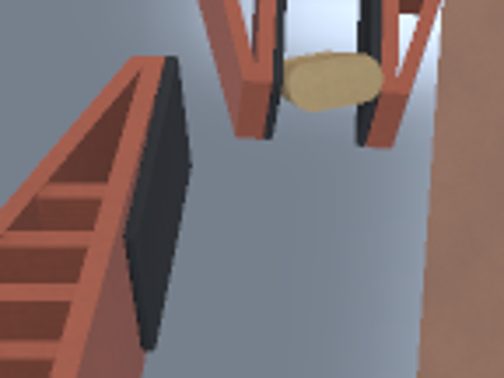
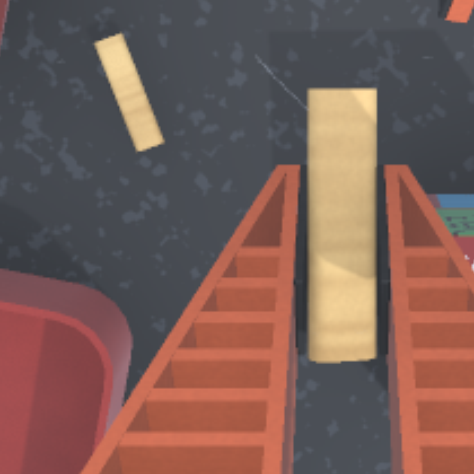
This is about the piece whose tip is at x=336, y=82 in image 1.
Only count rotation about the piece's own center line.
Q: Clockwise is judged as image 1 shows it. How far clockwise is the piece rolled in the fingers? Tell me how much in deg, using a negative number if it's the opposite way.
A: -16
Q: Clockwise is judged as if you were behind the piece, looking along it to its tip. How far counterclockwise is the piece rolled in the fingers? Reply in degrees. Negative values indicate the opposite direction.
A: -16
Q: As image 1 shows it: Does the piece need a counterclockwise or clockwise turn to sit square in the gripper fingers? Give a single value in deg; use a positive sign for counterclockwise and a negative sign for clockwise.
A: -16
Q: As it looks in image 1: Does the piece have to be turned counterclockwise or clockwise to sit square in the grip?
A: clockwise
